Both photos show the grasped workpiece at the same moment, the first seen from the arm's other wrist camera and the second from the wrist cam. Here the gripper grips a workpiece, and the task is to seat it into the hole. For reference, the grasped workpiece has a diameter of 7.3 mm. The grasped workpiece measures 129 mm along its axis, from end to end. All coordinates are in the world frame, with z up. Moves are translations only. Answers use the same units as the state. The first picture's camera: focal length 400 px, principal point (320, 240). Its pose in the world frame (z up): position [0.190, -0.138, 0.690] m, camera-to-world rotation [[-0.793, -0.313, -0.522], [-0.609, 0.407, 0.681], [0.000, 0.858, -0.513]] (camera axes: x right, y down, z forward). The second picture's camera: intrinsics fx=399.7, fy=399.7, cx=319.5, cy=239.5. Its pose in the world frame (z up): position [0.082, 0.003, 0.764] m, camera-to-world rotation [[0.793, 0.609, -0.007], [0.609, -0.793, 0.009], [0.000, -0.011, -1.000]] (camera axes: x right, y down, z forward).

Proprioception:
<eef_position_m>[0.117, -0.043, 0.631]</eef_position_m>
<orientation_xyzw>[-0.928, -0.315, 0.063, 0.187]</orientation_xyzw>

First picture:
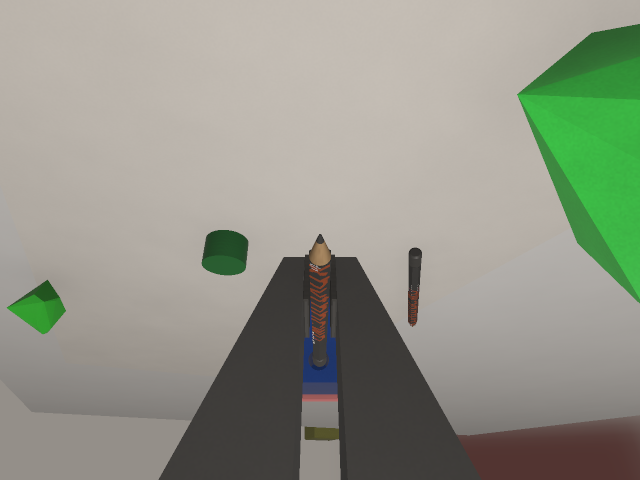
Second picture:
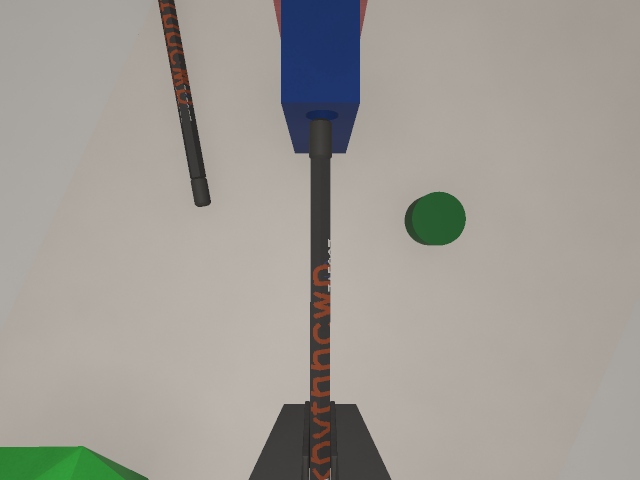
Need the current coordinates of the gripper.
[0.117, -0.043, 0.631]
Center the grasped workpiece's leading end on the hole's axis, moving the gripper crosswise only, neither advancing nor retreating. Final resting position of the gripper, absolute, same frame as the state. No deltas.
[0.117, -0.043, 0.630]
